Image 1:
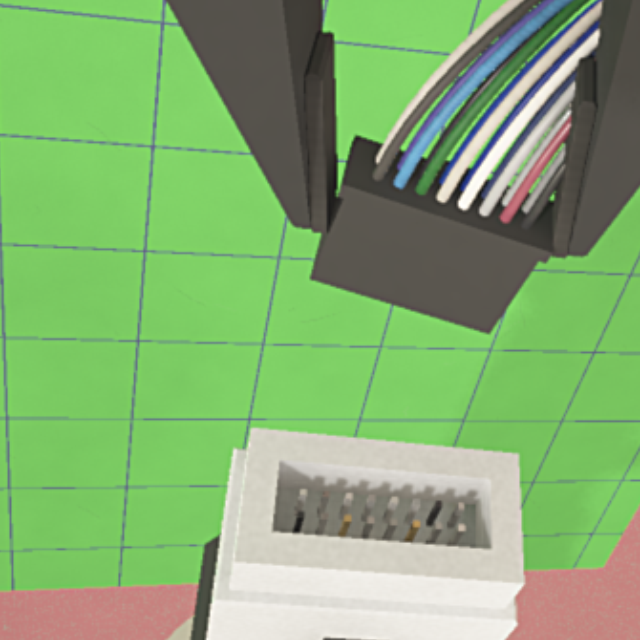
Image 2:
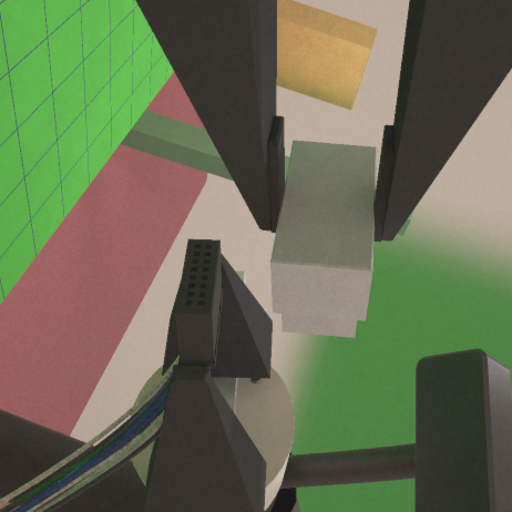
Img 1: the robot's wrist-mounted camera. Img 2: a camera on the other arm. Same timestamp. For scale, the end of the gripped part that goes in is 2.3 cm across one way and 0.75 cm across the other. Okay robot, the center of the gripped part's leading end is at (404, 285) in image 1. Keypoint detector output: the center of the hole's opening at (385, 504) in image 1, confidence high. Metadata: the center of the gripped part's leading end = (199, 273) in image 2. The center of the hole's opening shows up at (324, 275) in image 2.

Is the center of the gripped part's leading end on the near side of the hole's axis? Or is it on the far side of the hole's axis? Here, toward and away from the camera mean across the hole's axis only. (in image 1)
far side

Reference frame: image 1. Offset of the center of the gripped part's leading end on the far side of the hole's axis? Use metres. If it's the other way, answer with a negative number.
0.027

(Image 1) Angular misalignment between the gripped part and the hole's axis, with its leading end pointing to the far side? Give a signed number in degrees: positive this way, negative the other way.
-4

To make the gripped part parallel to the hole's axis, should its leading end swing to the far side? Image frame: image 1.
yes

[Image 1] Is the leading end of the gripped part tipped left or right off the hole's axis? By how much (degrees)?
6° left

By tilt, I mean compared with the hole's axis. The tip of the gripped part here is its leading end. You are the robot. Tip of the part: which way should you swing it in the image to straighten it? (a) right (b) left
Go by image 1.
a

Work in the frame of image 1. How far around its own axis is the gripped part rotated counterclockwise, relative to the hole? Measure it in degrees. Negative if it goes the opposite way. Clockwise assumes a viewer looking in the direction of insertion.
-7

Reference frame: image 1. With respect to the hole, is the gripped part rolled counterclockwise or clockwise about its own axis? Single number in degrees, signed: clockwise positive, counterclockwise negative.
7
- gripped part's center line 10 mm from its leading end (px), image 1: (430, 236)
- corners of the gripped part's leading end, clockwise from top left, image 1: (320, 234), (493, 288), (488, 336), (308, 281)
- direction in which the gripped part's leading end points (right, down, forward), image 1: [-0.35, 0.63, 0.69]
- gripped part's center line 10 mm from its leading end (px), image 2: (201, 304)
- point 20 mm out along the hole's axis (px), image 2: (321, 326)
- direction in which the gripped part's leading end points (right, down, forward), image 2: [0.10, -0.77, -0.63]
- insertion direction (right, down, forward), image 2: [0.05, -0.69, -0.72]
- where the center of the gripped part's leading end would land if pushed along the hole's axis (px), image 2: (198, 268)
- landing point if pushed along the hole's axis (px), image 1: (401, 292)
